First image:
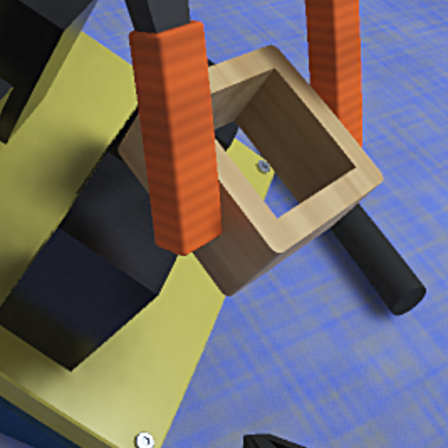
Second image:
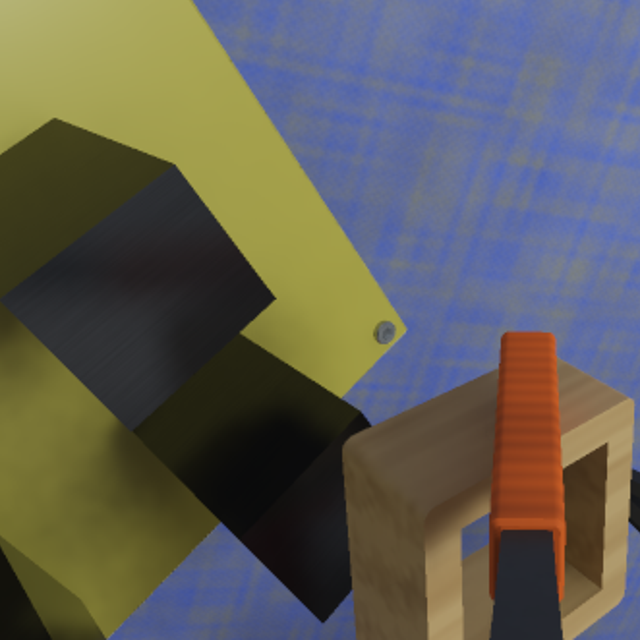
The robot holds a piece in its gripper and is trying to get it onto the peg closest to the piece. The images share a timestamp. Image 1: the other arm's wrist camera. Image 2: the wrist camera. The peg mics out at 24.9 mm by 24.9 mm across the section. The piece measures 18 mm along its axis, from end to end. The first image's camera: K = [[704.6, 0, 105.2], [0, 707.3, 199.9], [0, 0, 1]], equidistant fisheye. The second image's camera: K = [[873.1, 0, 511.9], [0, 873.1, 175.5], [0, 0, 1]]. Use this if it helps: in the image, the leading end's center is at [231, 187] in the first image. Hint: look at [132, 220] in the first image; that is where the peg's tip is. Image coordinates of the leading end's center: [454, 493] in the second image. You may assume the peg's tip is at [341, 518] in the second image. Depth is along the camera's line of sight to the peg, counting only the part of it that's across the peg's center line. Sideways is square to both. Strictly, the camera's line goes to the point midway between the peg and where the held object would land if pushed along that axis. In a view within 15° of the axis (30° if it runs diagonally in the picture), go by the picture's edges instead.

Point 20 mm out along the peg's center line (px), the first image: [176, 169]
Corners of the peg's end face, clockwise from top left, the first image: [107, 151], [198, 214], [158, 295], [57, 226]
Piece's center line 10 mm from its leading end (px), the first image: [255, 160]
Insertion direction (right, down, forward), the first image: [-0.40, 0.51, 0.77]
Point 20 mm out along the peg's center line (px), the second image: [417, 581]
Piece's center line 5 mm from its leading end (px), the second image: [476, 511]
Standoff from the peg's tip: 19.6 mm
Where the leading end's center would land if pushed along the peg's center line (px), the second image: [378, 442]
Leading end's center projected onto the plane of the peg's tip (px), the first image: [184, 234]

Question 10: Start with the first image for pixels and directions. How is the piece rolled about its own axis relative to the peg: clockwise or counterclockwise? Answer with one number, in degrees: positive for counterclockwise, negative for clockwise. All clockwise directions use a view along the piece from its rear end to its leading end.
-27

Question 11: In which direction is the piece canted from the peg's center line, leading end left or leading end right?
Right

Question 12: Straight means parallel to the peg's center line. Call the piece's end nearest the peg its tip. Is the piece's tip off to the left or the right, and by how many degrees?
The right, 3°

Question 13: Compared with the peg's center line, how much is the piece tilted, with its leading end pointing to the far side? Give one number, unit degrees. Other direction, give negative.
4

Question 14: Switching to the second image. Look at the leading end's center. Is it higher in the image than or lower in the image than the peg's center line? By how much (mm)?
Higher, 12.4 mm
